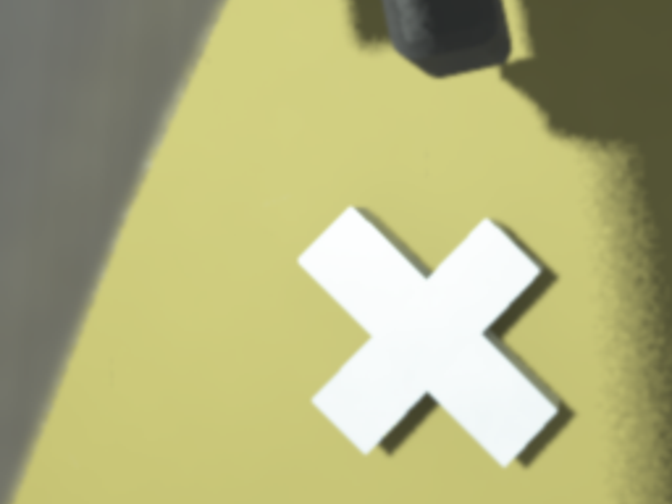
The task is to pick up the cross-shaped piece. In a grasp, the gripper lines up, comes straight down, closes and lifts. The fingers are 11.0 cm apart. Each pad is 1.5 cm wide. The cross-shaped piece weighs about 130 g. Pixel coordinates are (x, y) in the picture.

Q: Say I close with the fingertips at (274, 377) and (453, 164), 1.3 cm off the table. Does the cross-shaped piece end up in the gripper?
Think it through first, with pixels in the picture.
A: Way in: clear.
The fingers overlap it by 1.5 cm from their tips.
Width at the pads: 2.9 cm
Once gripped, the pads press on it head-on.
Weight: about 130 g
Center of mass: (431, 332), 3.7 cm horizontally from the middle of where it's gripped
The pads can hold that.
Answer: Yes
